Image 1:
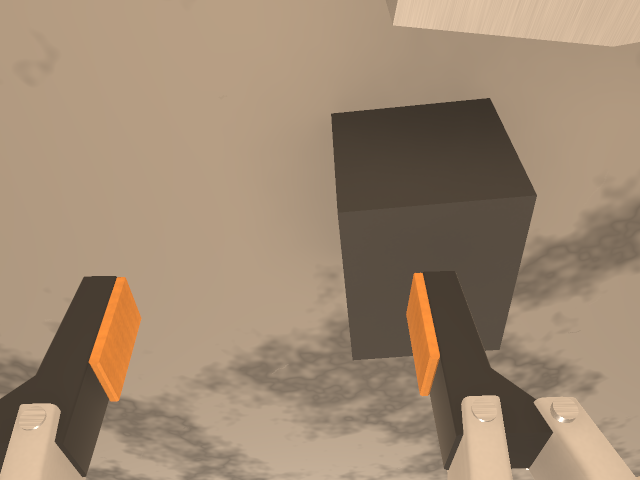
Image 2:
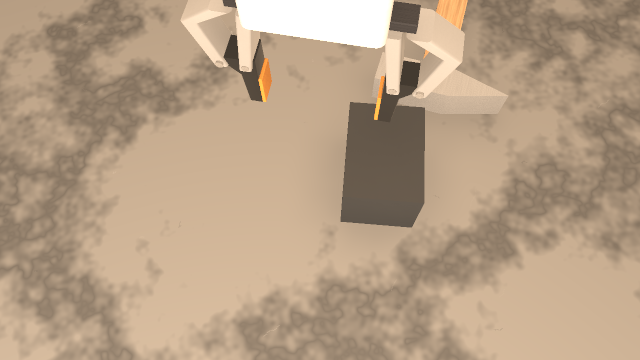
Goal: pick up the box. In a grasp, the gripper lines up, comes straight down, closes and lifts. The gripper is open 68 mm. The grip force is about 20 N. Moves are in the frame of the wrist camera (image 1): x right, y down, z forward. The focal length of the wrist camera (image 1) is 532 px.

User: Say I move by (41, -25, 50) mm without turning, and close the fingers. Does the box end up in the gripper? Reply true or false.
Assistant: true

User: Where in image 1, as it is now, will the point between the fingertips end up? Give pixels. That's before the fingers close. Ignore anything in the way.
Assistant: (405, 205)
